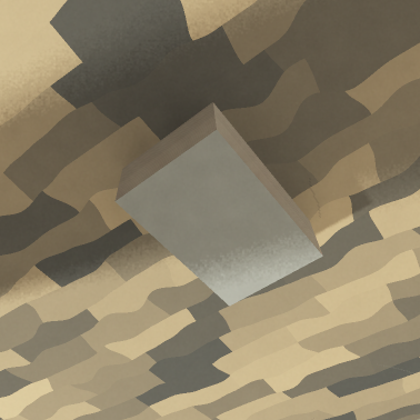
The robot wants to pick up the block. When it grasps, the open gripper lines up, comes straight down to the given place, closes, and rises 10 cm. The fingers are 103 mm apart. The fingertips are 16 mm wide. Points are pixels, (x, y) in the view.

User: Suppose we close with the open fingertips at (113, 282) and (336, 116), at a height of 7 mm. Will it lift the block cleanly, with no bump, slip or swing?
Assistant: Yes.
